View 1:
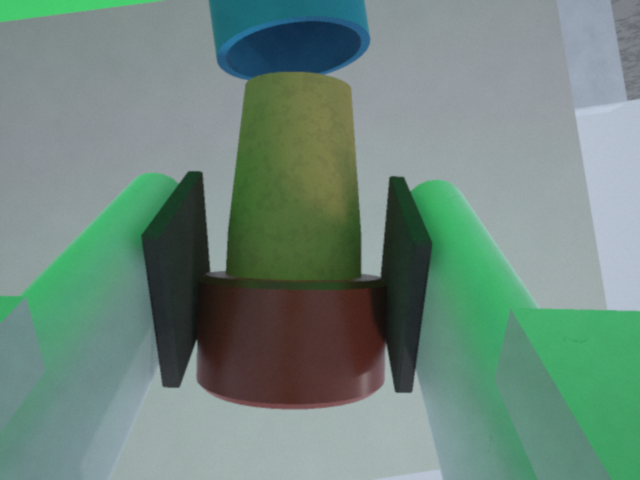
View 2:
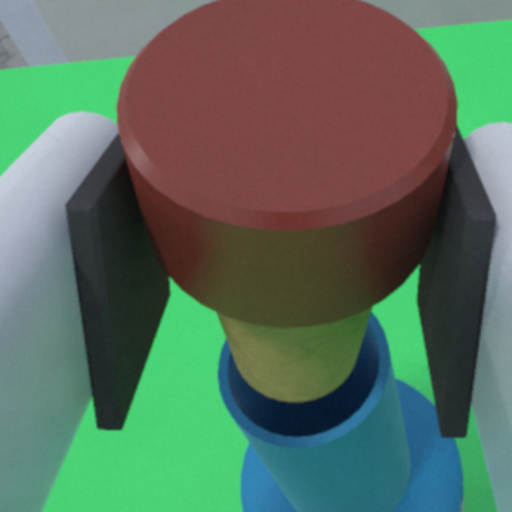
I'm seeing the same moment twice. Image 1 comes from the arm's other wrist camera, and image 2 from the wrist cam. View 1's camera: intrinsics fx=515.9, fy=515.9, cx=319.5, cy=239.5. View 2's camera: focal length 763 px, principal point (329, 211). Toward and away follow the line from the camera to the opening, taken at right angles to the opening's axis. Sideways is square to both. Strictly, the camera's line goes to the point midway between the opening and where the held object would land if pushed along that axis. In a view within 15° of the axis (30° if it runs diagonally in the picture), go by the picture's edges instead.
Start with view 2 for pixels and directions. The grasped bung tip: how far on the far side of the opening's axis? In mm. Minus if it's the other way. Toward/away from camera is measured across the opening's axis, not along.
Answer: 0.0
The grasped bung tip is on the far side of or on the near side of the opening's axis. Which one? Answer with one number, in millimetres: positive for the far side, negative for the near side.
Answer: 0.0
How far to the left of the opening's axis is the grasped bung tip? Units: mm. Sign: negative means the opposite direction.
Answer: -0.1
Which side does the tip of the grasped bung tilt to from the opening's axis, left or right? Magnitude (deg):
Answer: 10° left
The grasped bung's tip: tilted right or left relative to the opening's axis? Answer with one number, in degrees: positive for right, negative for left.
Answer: -10
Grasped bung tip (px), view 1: (298, 89)
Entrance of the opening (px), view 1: (294, 53)
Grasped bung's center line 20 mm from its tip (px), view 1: (295, 213)
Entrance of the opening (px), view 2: (302, 361)
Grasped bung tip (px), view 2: (296, 342)
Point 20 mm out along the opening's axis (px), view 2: (273, 291)
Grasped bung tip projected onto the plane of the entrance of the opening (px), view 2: (303, 360)
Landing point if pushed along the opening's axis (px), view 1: (293, 54)
